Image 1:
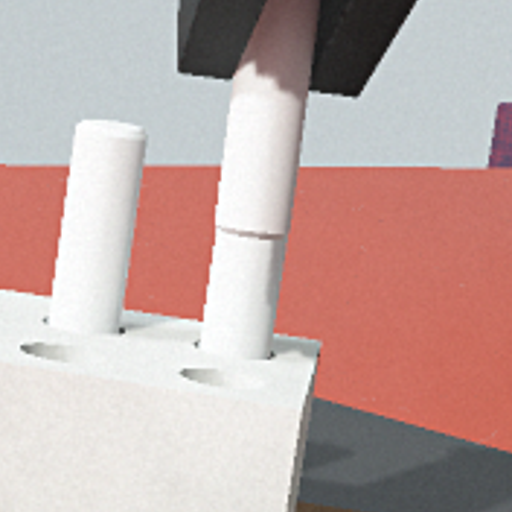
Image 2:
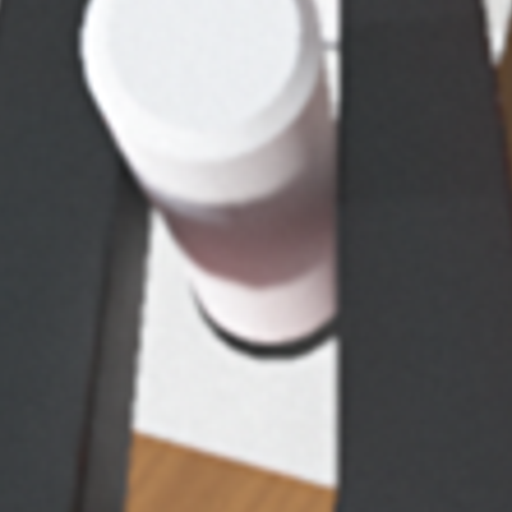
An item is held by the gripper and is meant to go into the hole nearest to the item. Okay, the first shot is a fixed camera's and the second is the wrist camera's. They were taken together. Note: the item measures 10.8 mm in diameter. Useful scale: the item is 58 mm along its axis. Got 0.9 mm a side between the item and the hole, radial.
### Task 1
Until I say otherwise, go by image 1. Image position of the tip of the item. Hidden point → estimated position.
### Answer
(251, 235)
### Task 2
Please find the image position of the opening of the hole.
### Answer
(222, 378)
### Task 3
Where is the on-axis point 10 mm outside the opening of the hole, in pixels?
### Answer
(232, 311)
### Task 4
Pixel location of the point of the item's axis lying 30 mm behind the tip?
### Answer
(278, 27)
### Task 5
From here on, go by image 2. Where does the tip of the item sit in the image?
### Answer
(272, 257)
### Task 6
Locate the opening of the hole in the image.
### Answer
(274, 273)
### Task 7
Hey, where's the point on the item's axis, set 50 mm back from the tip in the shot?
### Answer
(216, 78)
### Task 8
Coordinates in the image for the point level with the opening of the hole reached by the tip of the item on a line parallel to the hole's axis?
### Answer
(286, 287)
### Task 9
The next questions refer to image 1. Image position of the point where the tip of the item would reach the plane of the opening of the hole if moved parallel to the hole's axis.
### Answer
(229, 380)
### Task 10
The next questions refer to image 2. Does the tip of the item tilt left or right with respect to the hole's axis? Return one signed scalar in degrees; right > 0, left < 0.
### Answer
0.4
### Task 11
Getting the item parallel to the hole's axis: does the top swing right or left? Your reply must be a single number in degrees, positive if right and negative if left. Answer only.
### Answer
0.4
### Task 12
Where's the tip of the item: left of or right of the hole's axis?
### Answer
right
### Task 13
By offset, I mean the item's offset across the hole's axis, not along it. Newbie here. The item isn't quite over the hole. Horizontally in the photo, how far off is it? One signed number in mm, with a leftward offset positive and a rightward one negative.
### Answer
-1 mm
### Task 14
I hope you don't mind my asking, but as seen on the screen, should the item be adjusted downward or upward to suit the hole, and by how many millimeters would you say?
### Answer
Upward, 1 mm
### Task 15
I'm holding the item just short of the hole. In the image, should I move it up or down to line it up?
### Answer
up
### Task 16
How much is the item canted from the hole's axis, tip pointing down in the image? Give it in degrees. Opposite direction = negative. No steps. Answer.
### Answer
3.8
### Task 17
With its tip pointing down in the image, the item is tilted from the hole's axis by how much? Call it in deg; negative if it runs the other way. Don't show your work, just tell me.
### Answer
3.8
